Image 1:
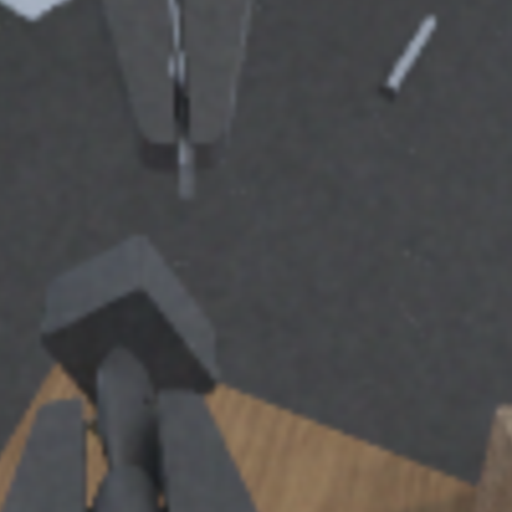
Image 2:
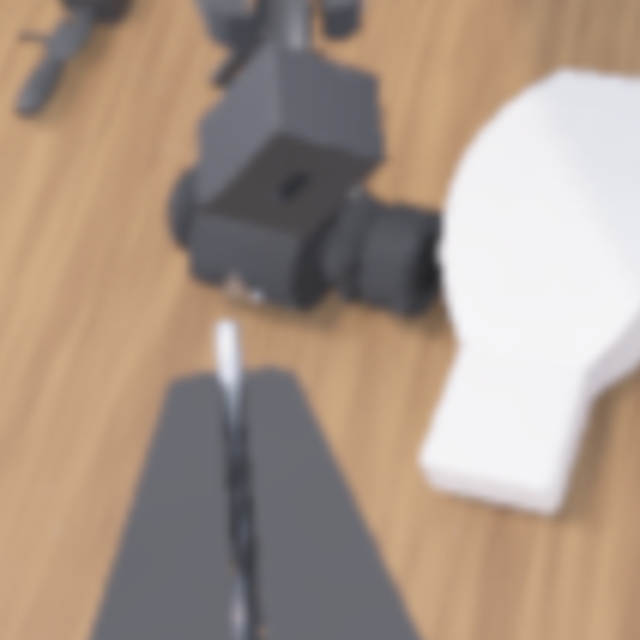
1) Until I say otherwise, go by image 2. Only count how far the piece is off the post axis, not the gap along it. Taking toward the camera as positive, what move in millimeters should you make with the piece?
5.3 mm

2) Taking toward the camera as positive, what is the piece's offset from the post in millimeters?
-5.3 mm

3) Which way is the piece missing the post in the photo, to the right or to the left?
It's missing it to the right.

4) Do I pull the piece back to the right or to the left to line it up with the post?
left

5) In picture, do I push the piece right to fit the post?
No
